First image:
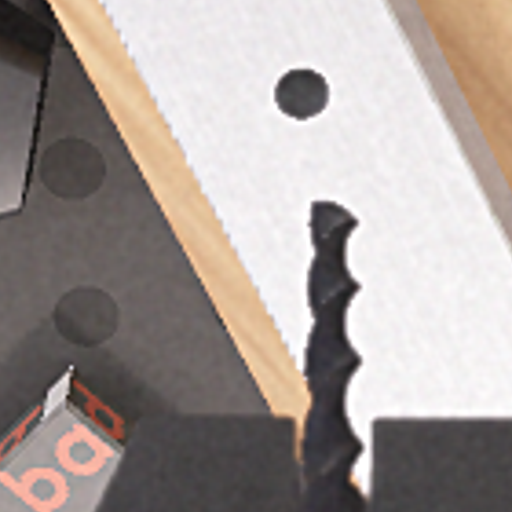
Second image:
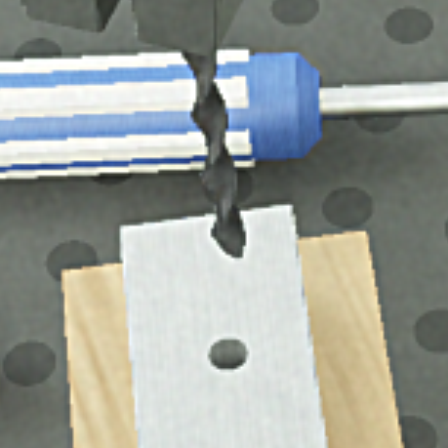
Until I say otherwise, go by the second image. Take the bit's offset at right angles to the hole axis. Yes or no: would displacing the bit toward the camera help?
No
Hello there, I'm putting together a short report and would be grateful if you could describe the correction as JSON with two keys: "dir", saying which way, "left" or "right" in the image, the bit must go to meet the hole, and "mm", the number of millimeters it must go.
{"dir": "left", "mm": 1.8}
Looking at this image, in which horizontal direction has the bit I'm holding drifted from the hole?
To the right.
